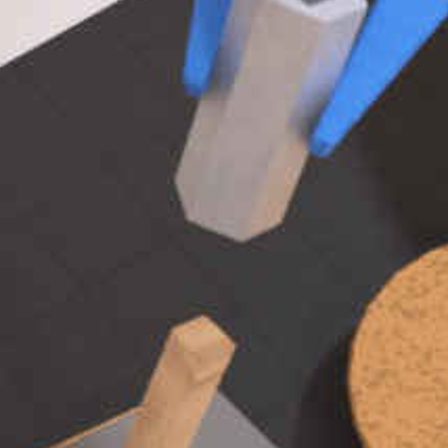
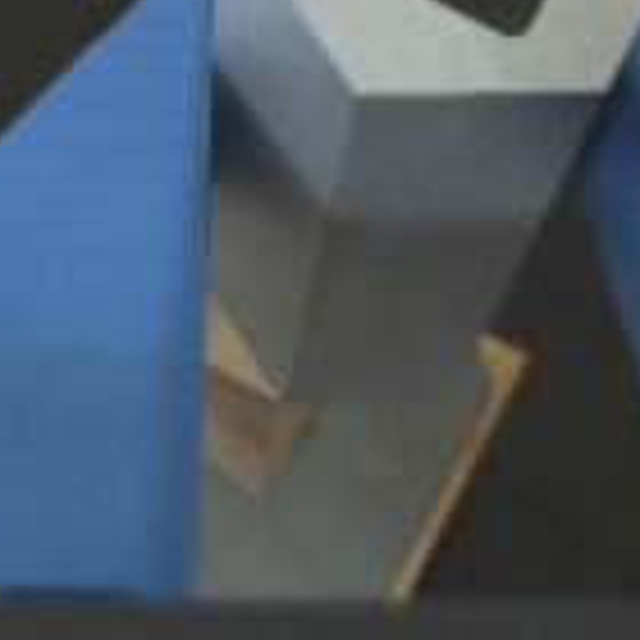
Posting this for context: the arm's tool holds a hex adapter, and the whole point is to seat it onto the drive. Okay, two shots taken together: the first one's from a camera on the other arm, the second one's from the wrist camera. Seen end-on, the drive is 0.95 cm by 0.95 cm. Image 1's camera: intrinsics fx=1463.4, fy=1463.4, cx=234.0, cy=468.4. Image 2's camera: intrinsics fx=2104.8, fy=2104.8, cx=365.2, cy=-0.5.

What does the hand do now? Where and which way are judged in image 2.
Swing the hex adapter's back end 5° toward the bottom of the picture, pivoting on its leading end. Move the hex adapter 6.2 mm to the left and 3.2 mm toward the top of the picture. Then push it straight on.
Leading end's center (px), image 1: (227, 202)
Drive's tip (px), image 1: (204, 337)
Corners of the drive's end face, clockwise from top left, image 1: (170, 329), (204, 314), (237, 346), (203, 361)
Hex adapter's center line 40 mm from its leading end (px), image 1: (294, 17)
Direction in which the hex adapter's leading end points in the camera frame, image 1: [-0.27, 0.60, 0.75]
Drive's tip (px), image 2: (253, 314)
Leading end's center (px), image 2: (358, 264)
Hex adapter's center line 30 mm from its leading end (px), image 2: (417, 64)
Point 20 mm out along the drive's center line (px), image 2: (258, 245)
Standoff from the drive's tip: 28.1 mm
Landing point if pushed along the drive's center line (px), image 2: (335, 358)
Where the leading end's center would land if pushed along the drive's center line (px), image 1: (180, 314)

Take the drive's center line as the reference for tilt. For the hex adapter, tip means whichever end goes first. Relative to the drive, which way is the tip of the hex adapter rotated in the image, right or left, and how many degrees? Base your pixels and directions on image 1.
Right, 2 degrees

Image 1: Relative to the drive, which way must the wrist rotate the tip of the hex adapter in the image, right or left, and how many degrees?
Left, 2 degrees
